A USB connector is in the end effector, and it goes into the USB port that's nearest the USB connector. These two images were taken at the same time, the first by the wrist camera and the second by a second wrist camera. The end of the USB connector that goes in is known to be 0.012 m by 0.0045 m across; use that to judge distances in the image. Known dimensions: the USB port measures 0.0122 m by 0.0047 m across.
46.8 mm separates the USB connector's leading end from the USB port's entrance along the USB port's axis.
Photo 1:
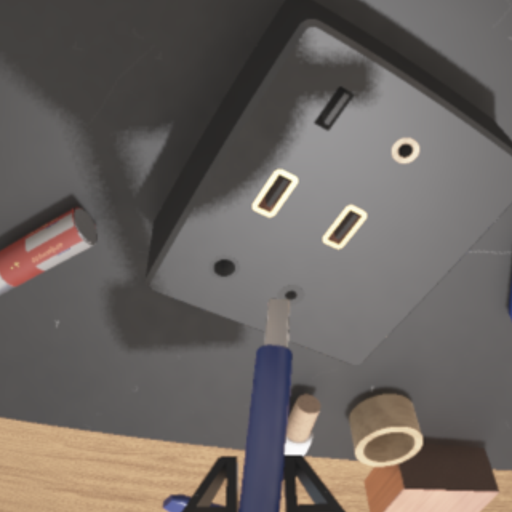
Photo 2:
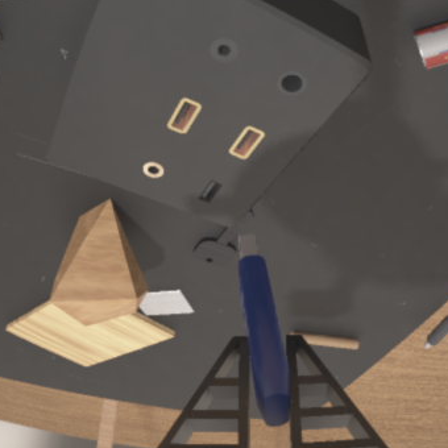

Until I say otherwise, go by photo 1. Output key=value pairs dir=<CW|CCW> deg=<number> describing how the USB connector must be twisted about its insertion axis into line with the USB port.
dir=CW deg=31.1
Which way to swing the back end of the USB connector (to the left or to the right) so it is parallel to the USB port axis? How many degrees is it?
right, 11.0 degrees
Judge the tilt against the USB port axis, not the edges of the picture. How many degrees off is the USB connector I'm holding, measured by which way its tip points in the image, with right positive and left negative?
11.0°
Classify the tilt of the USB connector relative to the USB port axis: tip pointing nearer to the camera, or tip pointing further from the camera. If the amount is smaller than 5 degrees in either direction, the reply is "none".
nearer
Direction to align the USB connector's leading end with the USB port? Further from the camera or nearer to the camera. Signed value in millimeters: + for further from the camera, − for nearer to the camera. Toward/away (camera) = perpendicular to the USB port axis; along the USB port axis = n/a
-1.2
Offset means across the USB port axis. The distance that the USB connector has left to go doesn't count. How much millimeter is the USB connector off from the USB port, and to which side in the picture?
2.8 mm to the left
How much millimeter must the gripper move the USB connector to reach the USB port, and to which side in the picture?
2.8 mm to the right
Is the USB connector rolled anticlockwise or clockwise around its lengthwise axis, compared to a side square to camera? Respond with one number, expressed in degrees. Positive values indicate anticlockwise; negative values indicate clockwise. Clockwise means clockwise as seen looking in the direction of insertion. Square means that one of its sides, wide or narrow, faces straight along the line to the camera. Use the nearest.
2.6
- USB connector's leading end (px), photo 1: [279, 313]
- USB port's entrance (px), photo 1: [274, 193]
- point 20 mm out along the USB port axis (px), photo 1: [281, 235]
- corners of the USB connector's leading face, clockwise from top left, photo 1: [268, 297], [290, 299], [289, 328], [269, 326]
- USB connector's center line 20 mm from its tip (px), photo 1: [271, 399]
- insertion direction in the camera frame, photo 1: [-0.08, -0.70, 0.71]
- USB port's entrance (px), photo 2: [246, 143]
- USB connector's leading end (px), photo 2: [247, 251]
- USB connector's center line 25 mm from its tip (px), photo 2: [259, 315]
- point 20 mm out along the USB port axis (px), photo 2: [243, 184]
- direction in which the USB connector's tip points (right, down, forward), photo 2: [-0.15, -0.59, 0.79]
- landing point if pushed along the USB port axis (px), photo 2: [254, 139]
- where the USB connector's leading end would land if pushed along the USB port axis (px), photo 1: [265, 198]
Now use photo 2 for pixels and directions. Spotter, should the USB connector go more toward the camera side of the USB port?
No
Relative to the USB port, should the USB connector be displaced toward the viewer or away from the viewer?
Away from the viewer
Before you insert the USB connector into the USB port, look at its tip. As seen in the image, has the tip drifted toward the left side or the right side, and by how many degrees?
The left side, 7.8 degrees
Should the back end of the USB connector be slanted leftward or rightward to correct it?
It should be slanted leftward.
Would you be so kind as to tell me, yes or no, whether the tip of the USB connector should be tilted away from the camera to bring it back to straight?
No
